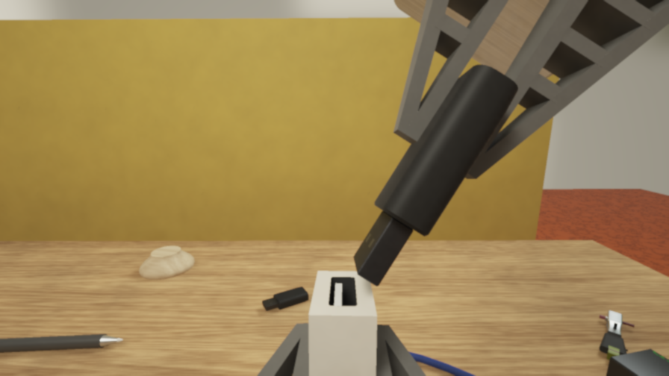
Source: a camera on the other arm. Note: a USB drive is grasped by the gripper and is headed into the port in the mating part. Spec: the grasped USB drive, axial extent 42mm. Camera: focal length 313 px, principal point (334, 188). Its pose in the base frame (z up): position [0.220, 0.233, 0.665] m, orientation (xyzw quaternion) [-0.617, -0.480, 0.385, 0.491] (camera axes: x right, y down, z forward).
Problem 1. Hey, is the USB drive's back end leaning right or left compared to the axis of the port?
Right
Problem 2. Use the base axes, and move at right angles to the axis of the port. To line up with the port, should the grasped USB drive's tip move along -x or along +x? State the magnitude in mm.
0.8 mm -x
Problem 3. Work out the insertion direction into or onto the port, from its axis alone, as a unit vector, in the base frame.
[0.09, -0.03, -1.00]
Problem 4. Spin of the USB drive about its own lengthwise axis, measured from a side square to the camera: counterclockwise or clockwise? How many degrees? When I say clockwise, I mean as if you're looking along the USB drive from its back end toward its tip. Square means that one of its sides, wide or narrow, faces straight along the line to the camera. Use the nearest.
13° counterclockwise
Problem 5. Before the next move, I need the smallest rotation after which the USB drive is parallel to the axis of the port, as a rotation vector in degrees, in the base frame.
[32, -3, 3]
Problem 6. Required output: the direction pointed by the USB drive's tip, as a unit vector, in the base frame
[0.03, -0.56, -0.83]
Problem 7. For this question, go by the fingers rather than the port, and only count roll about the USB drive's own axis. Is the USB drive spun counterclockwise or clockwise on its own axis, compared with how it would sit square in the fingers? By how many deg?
0°
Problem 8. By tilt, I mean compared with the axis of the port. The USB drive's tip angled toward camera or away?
toward
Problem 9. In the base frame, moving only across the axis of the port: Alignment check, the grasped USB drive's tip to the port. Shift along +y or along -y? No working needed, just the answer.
-y
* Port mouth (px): (342, 290)
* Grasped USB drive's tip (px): (364, 271)
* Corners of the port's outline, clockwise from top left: (331, 276), (354, 277), (357, 306), (328, 305)
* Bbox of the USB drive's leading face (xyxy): [352, 257, 378, 287]
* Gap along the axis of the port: 3.8 mm
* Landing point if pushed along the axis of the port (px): (363, 289)
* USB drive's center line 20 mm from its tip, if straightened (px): (365, 168)
